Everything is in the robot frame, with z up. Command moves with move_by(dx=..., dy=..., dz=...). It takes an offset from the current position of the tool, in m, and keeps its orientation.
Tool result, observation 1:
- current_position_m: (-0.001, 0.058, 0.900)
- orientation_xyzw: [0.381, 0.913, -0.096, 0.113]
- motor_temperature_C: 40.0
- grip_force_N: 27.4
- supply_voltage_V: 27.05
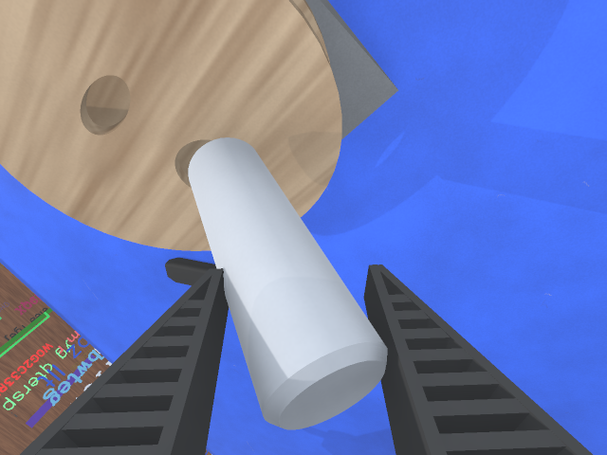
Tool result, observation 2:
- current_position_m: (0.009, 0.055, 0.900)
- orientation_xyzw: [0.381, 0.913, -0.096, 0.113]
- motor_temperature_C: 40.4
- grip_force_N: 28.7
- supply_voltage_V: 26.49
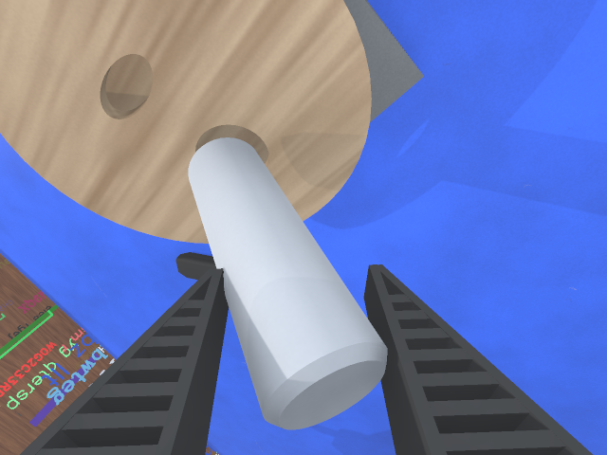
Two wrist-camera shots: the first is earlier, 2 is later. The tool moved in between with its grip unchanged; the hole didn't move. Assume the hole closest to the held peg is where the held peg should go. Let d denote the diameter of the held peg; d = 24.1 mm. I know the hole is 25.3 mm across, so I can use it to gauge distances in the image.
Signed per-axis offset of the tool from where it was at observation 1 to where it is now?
(0.010, -0.003, 0.000)

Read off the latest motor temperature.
40.4 C

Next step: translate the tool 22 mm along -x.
move_by(dx=-0.022, dy=0.000, dz=0.000)
